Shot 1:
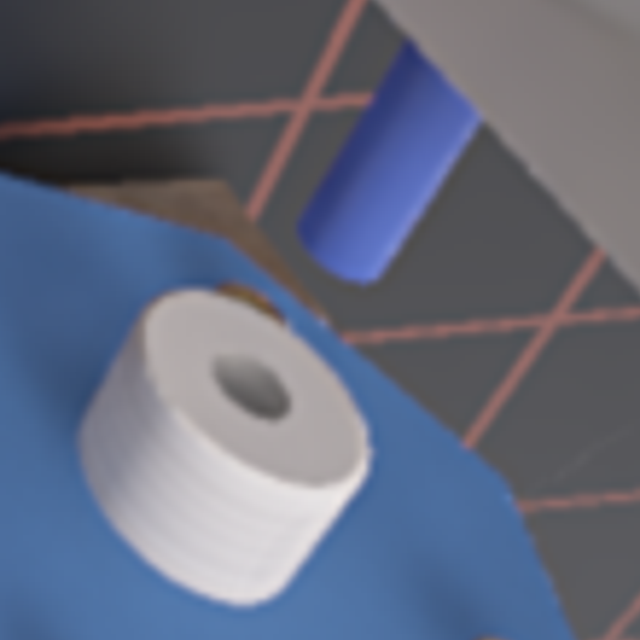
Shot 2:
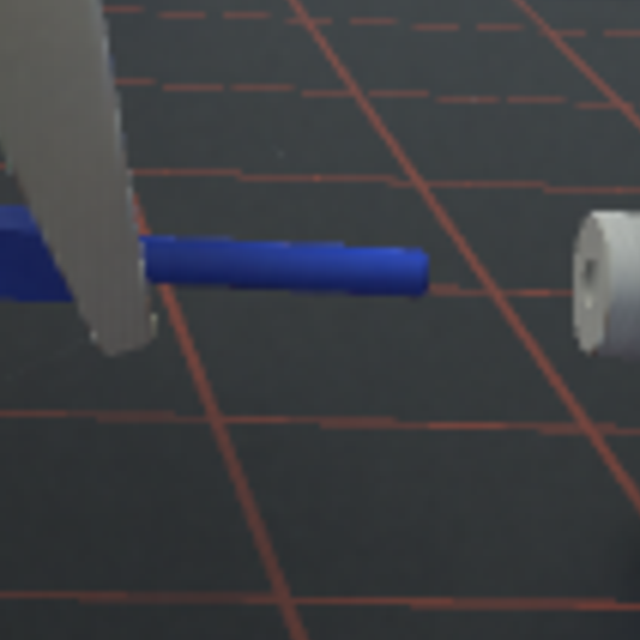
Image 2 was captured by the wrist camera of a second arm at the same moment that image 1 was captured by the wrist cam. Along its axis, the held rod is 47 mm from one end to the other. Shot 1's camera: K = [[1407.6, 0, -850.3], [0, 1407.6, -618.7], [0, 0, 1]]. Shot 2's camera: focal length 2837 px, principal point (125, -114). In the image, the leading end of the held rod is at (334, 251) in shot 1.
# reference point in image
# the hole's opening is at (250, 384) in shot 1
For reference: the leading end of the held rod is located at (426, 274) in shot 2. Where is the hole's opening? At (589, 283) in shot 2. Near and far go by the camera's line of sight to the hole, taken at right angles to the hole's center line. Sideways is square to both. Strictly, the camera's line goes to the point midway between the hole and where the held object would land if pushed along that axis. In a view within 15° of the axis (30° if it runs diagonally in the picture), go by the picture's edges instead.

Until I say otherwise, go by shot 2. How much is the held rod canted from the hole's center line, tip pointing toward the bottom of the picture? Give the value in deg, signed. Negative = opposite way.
0
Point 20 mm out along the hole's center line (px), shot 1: (351, 223)
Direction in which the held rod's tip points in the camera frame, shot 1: [0.00, 0.89, 0.46]
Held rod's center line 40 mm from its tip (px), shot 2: (31, 253)
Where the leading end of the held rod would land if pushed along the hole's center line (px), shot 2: (589, 283)
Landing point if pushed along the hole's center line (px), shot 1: (250, 384)
